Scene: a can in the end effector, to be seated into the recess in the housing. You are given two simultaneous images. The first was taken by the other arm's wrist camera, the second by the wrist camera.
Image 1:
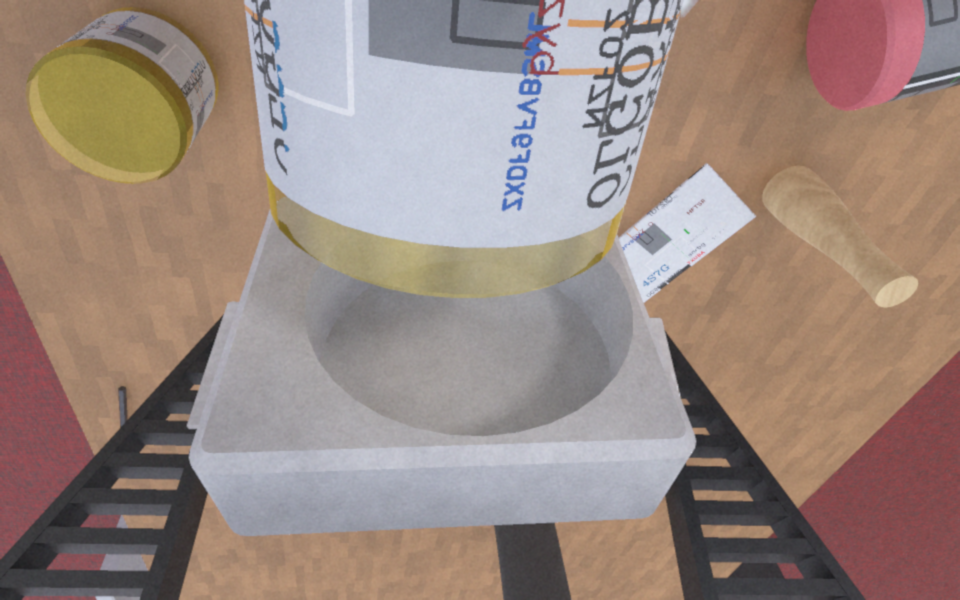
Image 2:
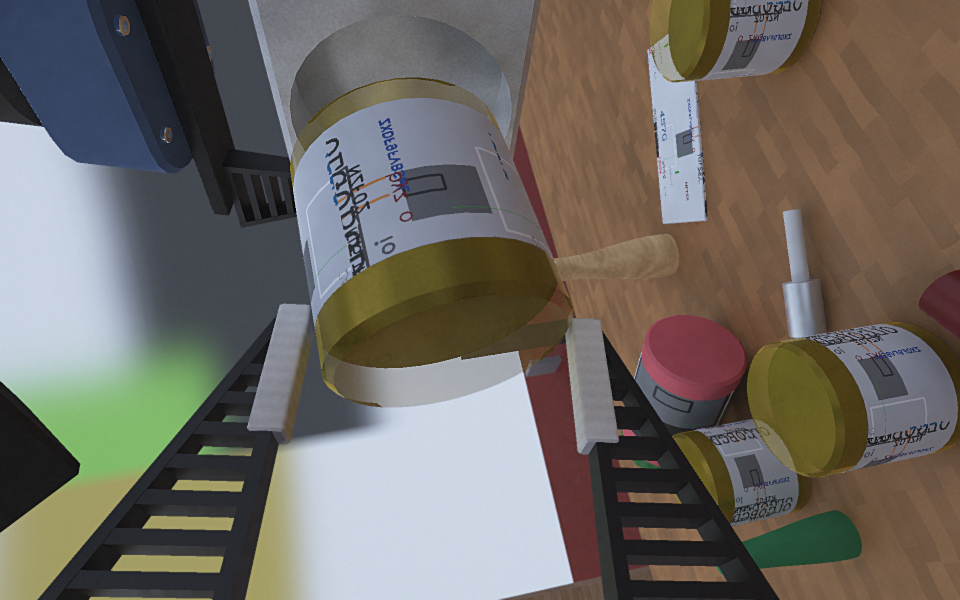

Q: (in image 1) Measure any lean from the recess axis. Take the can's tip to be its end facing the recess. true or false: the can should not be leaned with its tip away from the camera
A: false
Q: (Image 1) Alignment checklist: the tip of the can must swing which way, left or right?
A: right
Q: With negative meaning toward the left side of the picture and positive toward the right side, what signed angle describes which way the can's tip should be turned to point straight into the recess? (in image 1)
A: +3°
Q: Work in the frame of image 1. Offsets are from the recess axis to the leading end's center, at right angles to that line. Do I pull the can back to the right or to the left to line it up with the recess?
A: right
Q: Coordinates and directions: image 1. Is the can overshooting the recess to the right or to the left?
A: left
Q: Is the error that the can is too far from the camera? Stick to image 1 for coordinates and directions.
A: No
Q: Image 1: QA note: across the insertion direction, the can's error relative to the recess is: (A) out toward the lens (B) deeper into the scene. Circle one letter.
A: A
